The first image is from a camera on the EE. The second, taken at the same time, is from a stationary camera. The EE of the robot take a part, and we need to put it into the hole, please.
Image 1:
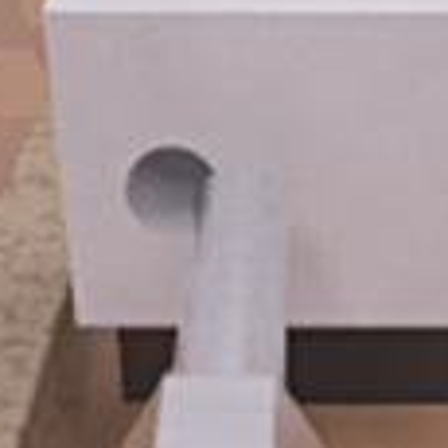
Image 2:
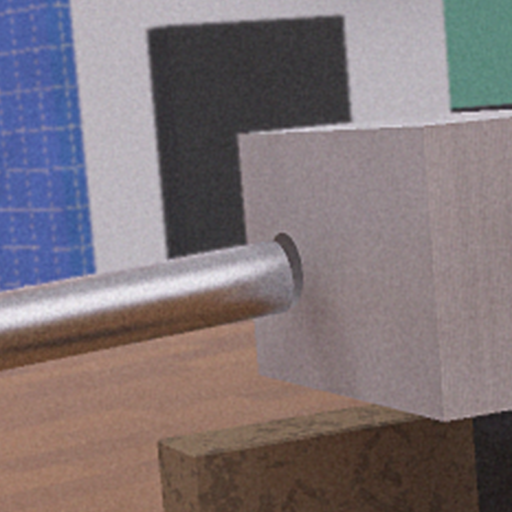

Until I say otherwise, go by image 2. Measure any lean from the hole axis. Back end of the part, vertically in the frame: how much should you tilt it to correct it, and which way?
3°, up

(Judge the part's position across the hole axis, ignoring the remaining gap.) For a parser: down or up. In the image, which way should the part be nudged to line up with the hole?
up

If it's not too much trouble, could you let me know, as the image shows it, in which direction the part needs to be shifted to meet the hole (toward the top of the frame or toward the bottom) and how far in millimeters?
Toward the top of the frame, 1 mm

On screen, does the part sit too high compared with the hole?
No

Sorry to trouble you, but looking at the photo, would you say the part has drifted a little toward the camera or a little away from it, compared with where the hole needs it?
toward

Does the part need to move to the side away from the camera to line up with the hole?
Yes

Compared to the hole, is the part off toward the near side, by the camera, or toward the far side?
Toward the near side, 9 mm.
